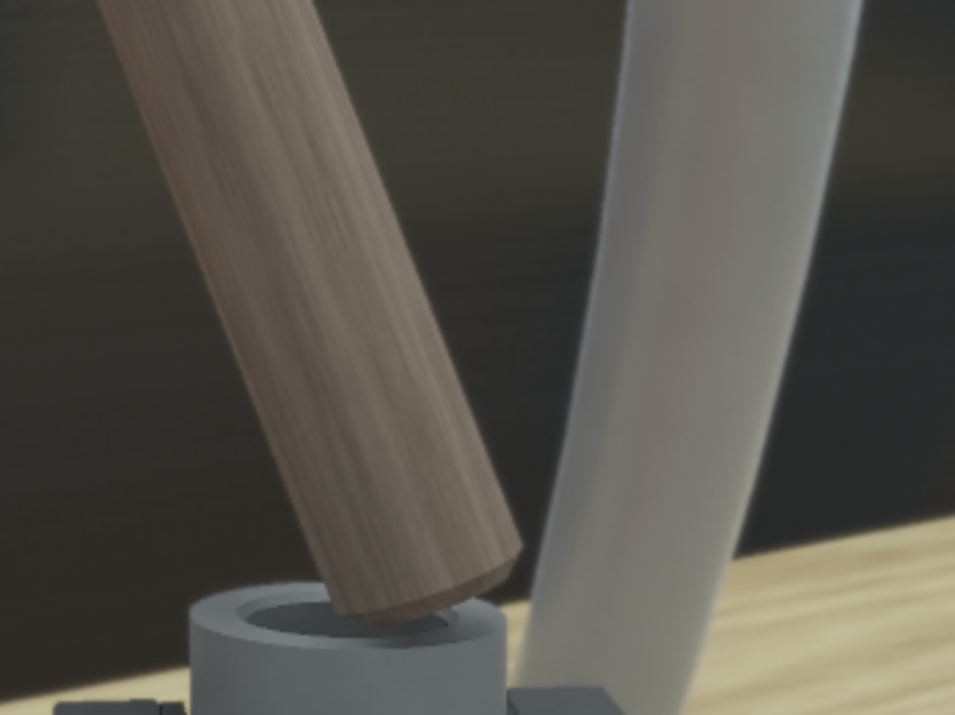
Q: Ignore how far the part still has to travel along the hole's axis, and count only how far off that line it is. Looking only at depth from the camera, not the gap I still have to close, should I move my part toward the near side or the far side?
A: Toward the far side.
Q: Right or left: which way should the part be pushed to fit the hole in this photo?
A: It should be pushed to the left.
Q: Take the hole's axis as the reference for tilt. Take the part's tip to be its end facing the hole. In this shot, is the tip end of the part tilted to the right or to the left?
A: It's tilted to the right.
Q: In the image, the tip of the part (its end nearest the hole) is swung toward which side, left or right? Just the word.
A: right
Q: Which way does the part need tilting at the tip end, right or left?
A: Left
